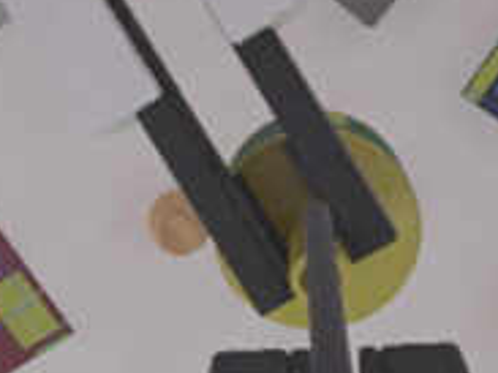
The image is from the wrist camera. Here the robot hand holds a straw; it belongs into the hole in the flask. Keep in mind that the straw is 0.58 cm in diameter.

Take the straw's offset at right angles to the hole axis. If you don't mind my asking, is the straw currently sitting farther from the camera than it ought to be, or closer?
closer
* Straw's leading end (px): [316, 212]
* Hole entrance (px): [320, 279]
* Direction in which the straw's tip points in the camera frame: [0.09, -0.31, 0.95]
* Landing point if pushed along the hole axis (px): [316, 210]
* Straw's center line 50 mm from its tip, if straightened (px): [323, 286]
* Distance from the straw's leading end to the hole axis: 16 mm
